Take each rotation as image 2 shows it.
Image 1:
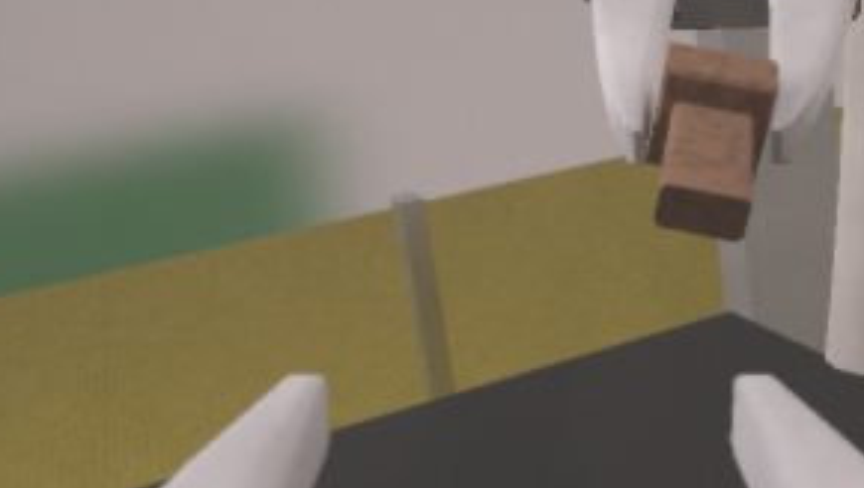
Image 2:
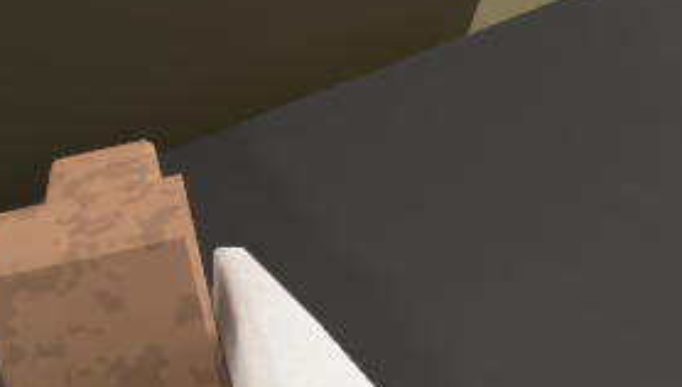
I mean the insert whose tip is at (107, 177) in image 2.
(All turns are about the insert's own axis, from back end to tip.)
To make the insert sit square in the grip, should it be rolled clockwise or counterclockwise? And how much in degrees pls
13° clockwise

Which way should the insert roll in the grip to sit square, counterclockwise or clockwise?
clockwise
